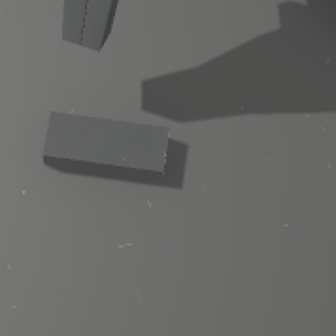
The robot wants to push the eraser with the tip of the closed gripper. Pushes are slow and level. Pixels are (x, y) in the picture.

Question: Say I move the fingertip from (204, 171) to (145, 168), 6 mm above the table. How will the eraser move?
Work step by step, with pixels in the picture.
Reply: In the picture, it goes mostly left.
The center of mass is at (106, 146).
The push's line passes below the center of mass.
Pushing left, below the center of mass, turns it clockwise.
Answer: It slides, and turns clockwise by about 10° (seen from above).
